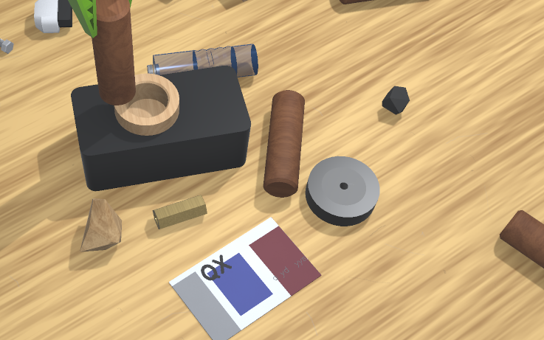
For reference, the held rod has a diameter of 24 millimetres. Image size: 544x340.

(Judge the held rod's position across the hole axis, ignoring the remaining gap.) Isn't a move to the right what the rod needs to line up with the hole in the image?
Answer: Yes

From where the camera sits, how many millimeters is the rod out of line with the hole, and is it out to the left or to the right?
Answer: 18.6 mm, to the left

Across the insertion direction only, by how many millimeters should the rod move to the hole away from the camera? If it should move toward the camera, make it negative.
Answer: -2.4 mm

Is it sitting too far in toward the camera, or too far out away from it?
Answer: Too far out away from it
